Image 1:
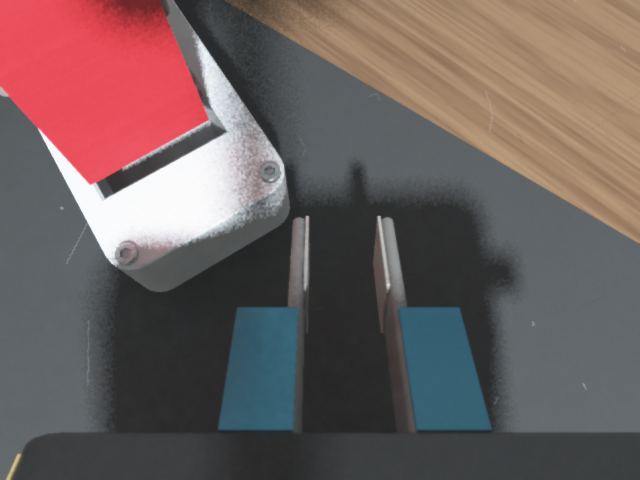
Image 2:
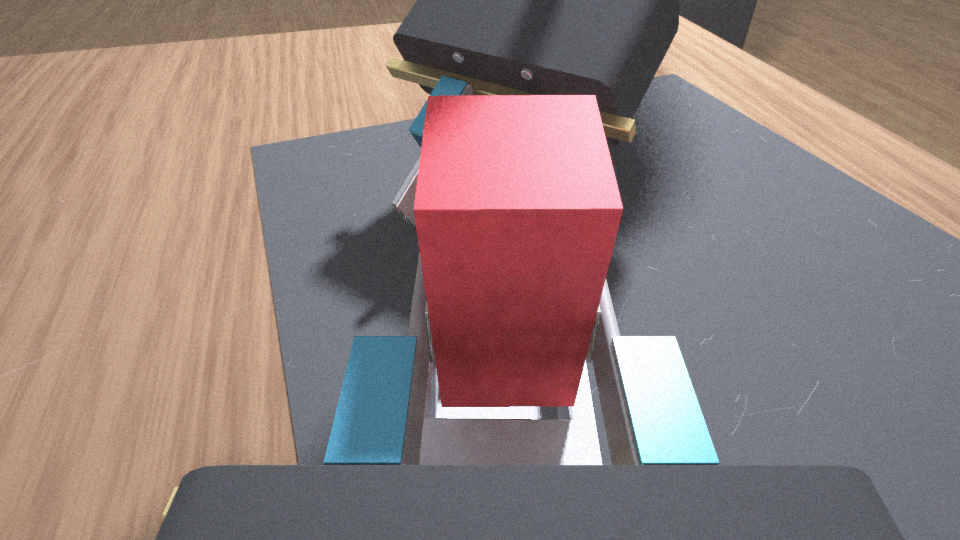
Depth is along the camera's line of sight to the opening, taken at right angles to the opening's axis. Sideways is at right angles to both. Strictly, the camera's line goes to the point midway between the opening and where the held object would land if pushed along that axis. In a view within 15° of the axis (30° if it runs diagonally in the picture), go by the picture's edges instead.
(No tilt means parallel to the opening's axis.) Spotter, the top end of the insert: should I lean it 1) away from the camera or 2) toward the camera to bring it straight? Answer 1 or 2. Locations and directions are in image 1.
2
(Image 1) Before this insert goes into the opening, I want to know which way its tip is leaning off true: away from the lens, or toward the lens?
Toward the lens
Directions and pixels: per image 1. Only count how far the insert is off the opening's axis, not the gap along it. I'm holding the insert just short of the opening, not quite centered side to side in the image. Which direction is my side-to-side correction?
Rightward.
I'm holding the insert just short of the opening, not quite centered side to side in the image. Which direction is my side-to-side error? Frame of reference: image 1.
Leftward.
